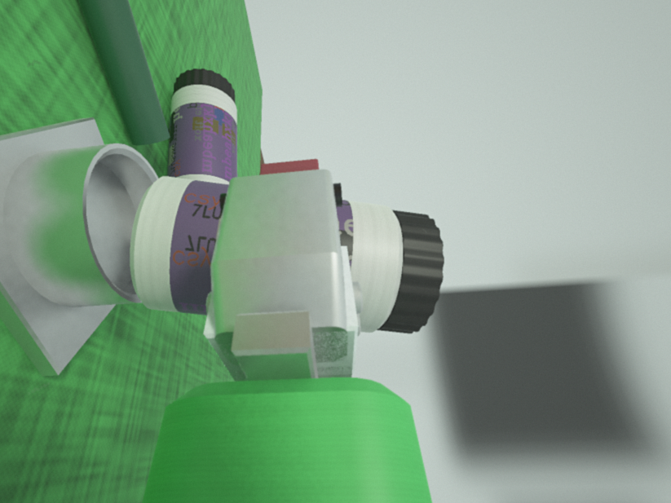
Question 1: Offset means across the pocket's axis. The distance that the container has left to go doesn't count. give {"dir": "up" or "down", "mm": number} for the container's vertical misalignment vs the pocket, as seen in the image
{"dir": "down", "mm": 6.5}

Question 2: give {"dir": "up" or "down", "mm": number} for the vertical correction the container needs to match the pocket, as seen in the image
{"dir": "up", "mm": 6.5}

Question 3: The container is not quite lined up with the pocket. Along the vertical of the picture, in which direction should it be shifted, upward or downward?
Upward

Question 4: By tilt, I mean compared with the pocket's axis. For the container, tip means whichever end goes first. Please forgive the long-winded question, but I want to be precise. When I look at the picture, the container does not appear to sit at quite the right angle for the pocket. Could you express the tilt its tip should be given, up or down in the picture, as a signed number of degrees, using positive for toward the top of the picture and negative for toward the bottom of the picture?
-12°

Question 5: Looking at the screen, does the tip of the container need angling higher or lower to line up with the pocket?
Lower

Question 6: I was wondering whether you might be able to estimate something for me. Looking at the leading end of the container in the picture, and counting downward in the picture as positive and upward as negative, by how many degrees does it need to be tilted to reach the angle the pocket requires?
+12°

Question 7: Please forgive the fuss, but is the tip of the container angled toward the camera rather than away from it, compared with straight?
Yes

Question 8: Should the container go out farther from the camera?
Yes
